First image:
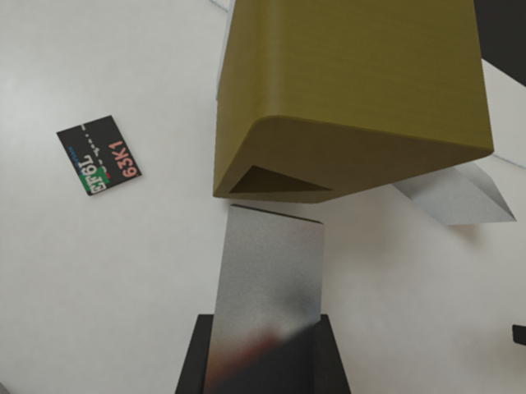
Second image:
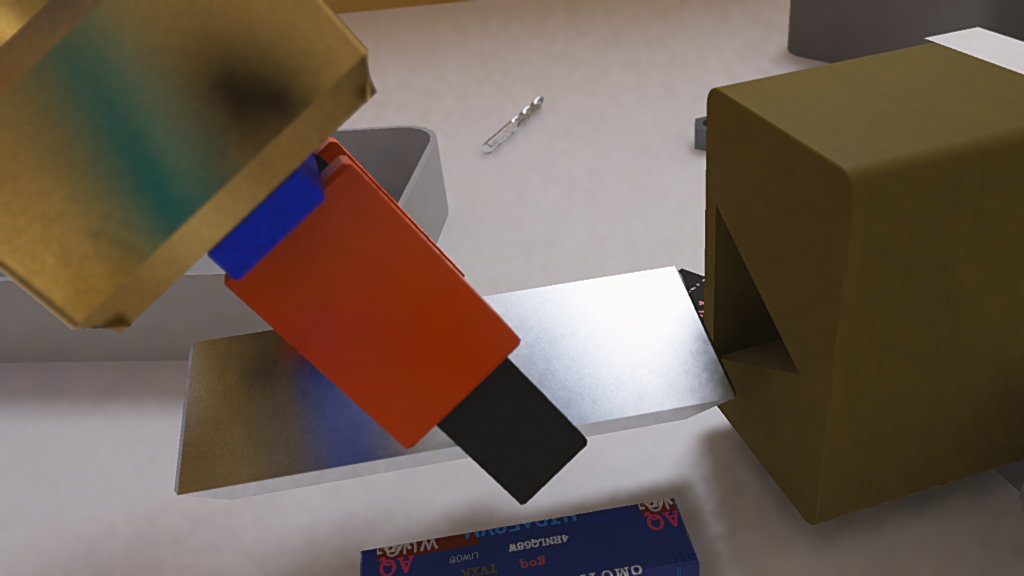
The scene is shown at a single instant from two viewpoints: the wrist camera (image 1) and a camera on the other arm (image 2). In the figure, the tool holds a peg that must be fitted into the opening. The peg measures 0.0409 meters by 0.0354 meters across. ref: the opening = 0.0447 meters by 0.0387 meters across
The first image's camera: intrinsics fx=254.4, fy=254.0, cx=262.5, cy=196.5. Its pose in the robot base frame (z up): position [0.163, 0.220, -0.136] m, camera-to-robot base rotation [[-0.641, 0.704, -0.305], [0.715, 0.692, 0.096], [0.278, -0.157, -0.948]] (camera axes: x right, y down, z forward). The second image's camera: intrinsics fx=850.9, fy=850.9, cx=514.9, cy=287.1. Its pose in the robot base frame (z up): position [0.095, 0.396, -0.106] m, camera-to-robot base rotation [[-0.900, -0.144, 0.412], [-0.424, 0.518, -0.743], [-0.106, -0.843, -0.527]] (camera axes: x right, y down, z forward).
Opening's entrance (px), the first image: [272, 185]
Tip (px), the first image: [265, 215]
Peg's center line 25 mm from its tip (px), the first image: [258, 281]
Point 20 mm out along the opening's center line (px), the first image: [271, 241]
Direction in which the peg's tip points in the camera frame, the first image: [0.10, -0.97, 0.22]
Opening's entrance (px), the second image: [739, 311]
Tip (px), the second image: [701, 359]
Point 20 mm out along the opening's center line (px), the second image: [660, 331]
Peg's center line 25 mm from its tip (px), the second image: [599, 376]
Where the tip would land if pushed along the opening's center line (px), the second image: [739, 349]
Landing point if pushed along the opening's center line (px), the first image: [266, 190]

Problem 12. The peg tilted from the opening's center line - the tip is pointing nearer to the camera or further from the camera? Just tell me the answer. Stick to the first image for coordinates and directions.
Further

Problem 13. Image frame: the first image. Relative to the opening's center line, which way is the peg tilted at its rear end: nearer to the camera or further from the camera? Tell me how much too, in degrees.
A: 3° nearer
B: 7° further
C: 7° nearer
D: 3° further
A

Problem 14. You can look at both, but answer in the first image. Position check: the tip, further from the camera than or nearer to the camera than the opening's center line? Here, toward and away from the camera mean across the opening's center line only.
Further

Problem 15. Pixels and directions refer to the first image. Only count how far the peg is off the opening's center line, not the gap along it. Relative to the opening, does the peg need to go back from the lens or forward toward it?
Forward toward the lens, 10.3 mm.

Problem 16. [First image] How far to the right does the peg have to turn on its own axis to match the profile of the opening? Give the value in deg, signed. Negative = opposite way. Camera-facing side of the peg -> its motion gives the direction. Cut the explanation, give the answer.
16

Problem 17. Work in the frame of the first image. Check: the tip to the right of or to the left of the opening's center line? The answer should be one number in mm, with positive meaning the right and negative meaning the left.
-2.5

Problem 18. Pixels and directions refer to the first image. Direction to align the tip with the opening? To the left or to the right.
Right

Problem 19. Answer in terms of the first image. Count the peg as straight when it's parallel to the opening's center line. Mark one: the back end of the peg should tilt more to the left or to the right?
right

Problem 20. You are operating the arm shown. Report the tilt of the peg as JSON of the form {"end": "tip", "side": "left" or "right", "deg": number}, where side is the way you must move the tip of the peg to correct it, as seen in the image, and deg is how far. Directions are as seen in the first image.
{"end": "tip", "side": "left", "deg": 5}
